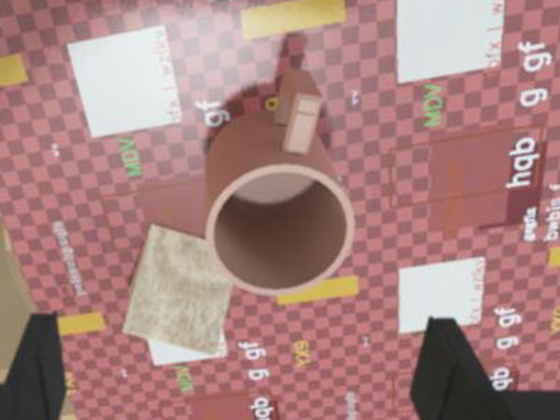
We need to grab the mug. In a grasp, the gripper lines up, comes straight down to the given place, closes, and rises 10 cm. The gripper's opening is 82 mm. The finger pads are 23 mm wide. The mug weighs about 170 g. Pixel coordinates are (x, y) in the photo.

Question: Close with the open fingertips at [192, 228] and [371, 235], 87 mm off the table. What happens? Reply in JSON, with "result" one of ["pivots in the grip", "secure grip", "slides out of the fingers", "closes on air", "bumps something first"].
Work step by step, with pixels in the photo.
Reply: Way in: clear.
Between the pads: nothing. They close 8 mm short of it.
Answer: {"result": "closes on air"}
